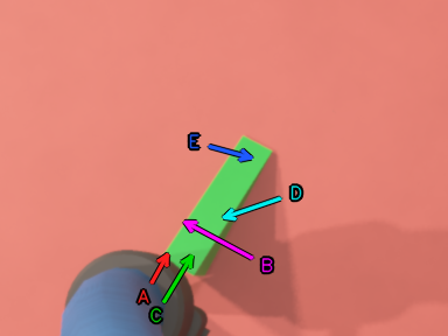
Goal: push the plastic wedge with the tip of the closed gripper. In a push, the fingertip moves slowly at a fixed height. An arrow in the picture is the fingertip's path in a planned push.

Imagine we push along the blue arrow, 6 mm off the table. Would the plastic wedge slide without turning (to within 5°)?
No
